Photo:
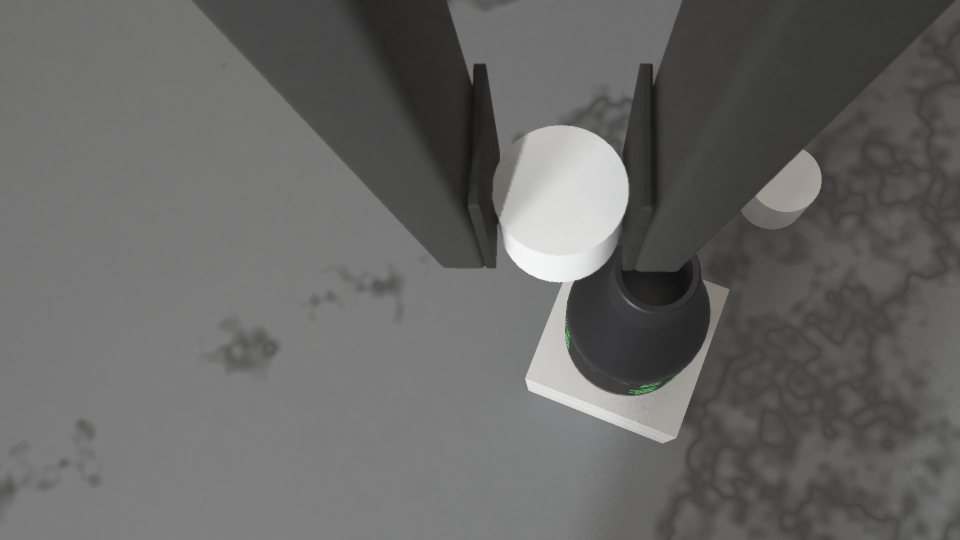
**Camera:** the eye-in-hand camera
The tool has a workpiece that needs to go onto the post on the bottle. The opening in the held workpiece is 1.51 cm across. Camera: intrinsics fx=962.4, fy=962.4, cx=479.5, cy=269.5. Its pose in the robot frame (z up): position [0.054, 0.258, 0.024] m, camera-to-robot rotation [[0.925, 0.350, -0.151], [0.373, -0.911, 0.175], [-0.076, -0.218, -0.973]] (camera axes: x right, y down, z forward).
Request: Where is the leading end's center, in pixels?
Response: [560, 223]
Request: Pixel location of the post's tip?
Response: [657, 271]
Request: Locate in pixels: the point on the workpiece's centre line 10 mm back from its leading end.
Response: [560, 205]
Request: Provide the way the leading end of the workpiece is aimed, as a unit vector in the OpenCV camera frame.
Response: [0.08, 0.22, 0.97]
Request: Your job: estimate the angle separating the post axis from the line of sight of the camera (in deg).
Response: 14
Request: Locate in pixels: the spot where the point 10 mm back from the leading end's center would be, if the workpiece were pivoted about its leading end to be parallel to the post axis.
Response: [560, 204]
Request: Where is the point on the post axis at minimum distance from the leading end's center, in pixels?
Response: [670, 243]
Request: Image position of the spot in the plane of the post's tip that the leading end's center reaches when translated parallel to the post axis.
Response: [559, 253]
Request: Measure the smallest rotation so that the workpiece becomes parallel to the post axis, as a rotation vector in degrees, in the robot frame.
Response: [0, 0, 0]
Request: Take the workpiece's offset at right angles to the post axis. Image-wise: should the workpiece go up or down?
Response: Down
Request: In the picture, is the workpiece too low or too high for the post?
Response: It's too high in the picture.
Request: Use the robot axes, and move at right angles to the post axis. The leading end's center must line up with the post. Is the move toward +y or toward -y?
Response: +y
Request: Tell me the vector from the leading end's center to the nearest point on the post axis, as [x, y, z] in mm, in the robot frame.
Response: [16.4, 3.0, 0.0]
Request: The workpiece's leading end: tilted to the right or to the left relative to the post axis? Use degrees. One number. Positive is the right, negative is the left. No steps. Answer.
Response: 0
